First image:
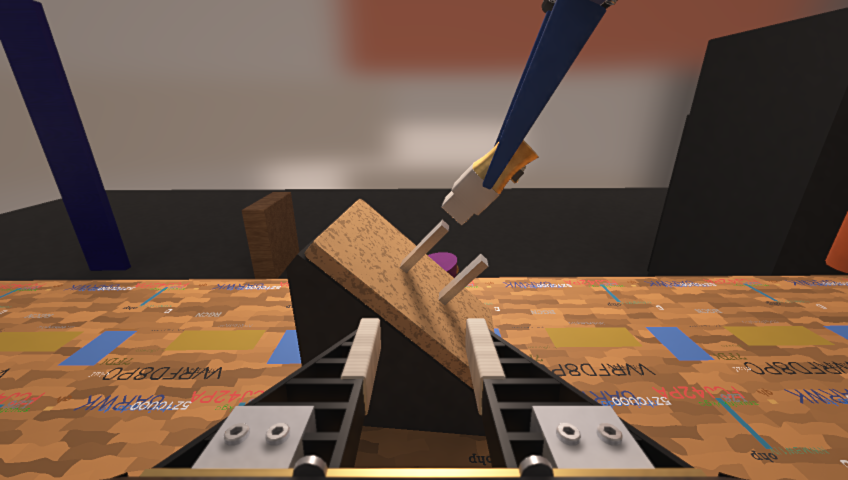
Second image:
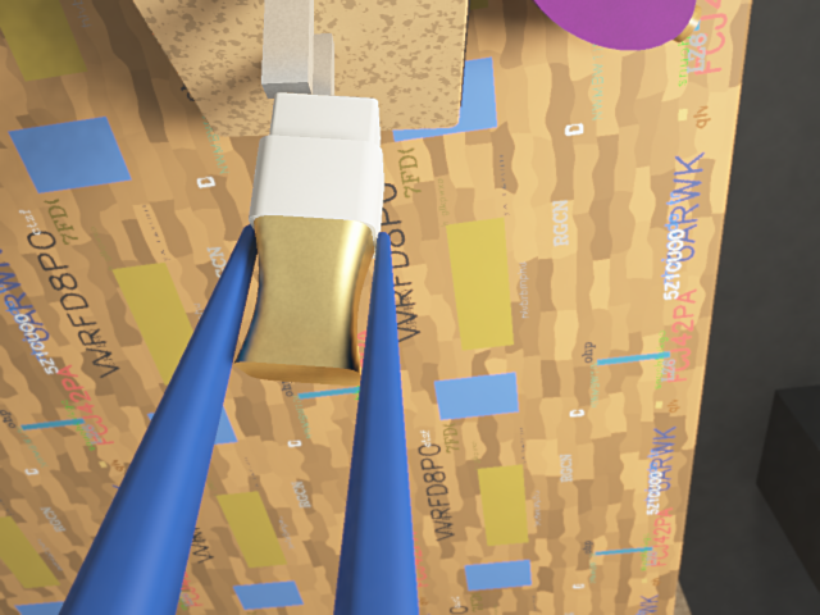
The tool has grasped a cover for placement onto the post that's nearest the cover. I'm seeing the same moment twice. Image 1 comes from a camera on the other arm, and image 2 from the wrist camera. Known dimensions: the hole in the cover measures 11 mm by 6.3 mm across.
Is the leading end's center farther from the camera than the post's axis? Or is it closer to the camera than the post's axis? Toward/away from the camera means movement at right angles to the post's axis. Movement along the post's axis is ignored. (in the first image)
Farther
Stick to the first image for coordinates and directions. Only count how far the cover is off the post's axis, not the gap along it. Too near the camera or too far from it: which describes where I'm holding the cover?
Too far from it.
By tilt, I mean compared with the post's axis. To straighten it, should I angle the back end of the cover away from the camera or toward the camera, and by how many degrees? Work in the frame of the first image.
Away from the camera, 5 degrees
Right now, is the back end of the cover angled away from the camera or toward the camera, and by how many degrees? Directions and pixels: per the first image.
Toward the camera, 5 degrees
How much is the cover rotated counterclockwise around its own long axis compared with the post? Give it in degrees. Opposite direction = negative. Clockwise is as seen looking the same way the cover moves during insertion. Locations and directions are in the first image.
-2
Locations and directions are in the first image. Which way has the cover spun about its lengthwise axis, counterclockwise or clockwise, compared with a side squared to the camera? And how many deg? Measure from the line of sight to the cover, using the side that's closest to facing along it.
Counterclockwise, 8 degrees
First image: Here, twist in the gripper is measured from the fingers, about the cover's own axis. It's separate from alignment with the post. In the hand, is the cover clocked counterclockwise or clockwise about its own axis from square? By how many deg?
0 degrees
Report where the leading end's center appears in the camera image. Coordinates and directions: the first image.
[453, 211]
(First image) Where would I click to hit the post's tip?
[445, 225]
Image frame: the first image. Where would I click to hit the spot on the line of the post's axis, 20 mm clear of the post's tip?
[468, 201]
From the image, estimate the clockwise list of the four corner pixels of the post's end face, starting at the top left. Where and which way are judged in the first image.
[442, 219], [449, 225], [448, 231], [441, 224]
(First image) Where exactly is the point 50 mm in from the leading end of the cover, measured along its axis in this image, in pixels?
[513, 151]
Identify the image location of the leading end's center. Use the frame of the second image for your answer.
[330, 116]
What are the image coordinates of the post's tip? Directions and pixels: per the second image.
[287, 90]
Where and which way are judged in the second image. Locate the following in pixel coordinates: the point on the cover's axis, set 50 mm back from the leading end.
[305, 338]
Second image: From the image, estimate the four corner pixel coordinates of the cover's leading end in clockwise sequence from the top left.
[273, 91], [377, 97], [380, 139], [287, 134]
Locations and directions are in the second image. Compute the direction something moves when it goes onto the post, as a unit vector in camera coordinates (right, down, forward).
[-0.03, -0.96, 0.27]
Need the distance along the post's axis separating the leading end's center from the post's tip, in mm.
8 mm
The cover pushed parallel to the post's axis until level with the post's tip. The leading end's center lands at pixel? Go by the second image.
[330, 86]
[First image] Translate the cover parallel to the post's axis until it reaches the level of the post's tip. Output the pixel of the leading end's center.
[445, 219]
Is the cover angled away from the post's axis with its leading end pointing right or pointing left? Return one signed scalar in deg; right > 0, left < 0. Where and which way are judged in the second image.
5
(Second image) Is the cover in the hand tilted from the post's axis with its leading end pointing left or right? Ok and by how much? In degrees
Right, 5 degrees
